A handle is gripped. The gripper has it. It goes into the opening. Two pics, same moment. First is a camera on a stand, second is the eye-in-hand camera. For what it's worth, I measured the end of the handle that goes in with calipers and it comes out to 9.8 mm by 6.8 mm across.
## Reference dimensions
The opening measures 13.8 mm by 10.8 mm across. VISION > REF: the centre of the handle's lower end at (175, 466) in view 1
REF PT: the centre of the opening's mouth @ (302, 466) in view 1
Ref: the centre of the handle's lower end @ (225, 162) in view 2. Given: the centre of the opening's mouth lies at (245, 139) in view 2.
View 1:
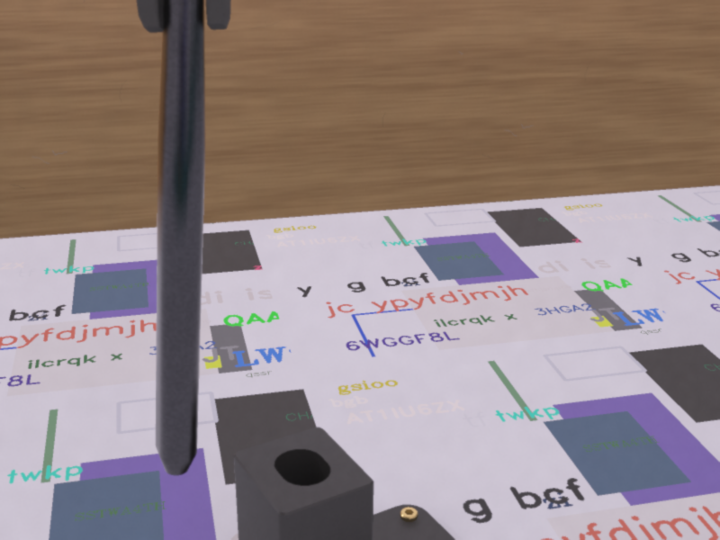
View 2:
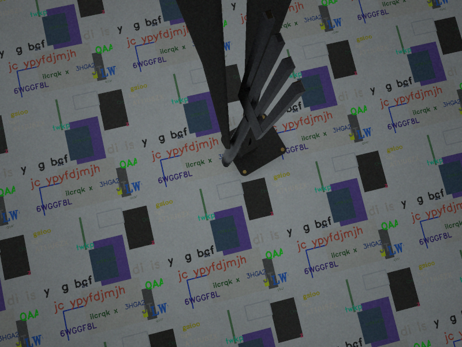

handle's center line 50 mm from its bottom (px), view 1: (180, 205)
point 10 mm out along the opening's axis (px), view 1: (301, 427)
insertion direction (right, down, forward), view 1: [-0.01, 0.91, 0.40]
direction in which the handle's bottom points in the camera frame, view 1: [-0.09, 0.93, 0.37]
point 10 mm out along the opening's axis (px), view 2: (246, 137)
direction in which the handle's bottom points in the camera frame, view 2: [-0.10, 0.09, 0.99]
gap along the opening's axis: 18 mm
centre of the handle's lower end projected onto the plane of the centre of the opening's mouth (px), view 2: (225, 164)
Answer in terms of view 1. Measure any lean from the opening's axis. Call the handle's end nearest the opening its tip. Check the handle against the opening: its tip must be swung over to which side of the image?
Right
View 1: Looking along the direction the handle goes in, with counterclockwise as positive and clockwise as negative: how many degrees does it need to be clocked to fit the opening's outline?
8°
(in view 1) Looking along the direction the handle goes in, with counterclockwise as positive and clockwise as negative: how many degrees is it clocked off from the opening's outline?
-8°
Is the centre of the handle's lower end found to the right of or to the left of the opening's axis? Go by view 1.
left
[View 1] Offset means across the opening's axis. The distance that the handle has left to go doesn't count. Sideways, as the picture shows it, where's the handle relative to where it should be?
Too far left
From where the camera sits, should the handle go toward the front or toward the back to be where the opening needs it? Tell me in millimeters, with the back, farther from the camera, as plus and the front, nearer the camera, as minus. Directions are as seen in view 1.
+23 mm
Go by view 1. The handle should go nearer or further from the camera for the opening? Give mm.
Further, 23 mm.
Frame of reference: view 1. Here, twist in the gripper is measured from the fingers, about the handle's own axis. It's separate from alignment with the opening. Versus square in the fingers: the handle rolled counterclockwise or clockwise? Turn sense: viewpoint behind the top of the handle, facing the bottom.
counterclockwise
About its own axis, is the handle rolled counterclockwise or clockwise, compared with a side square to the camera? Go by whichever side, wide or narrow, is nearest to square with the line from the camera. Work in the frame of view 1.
counterclockwise
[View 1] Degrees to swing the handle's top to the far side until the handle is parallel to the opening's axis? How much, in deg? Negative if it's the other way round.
-2
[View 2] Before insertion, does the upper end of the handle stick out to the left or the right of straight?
right
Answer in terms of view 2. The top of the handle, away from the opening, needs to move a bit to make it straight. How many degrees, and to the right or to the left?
5° to the left
